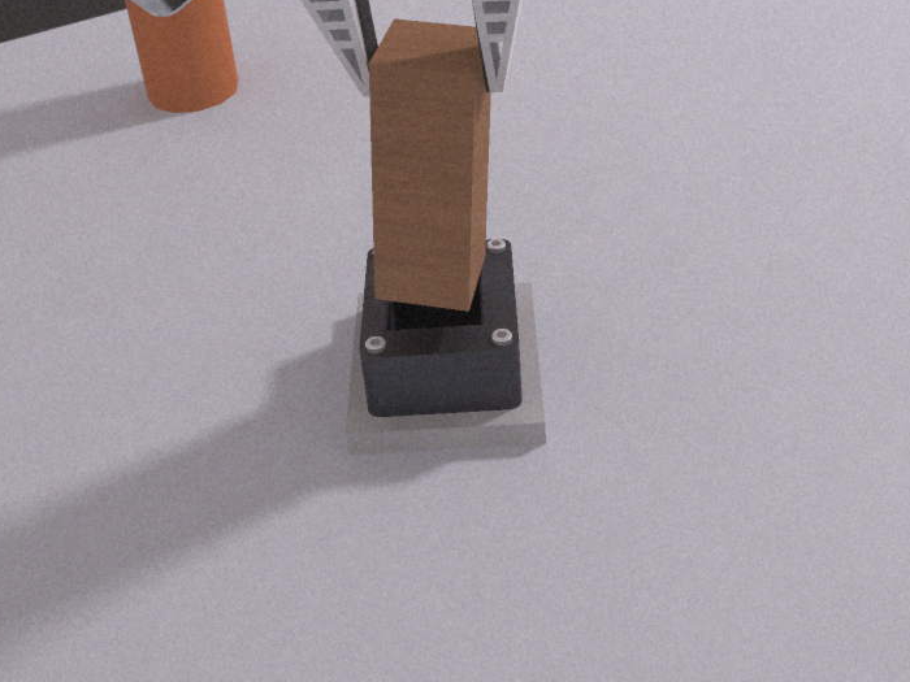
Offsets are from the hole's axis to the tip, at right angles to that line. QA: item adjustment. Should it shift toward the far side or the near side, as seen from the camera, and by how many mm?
Far side, 3.2 mm
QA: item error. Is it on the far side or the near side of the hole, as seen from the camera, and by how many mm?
Near side, 3.2 mm
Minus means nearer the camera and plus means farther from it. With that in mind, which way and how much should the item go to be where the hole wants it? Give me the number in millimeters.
+3.2 mm
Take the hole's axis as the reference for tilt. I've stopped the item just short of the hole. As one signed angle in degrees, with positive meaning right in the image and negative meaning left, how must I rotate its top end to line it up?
-4.9°
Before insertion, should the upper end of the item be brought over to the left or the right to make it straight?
left
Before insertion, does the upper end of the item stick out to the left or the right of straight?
right
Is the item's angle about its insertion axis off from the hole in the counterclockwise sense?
No.
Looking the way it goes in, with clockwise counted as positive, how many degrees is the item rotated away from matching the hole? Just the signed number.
+11.5
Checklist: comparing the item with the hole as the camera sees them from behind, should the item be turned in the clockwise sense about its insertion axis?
No
